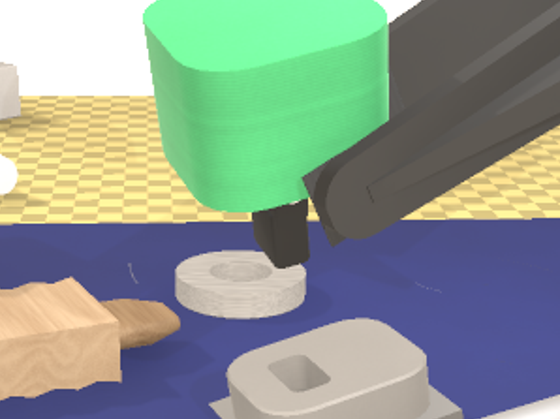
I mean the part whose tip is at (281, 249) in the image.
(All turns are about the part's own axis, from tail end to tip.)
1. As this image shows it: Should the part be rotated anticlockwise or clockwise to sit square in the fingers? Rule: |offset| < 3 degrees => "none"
Anticlockwise
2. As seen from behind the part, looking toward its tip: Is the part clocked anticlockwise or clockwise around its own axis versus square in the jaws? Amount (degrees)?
Clockwise, 5 degrees
